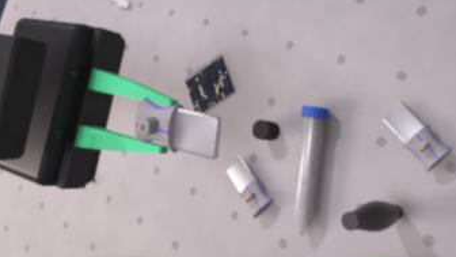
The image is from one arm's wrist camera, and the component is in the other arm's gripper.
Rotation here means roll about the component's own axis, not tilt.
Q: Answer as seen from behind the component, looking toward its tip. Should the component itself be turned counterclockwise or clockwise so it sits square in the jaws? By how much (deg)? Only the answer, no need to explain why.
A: counterclockwise, 11 degrees

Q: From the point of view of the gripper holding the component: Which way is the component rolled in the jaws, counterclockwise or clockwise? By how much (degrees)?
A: clockwise, 11 degrees

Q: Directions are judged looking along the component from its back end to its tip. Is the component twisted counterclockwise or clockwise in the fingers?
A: clockwise
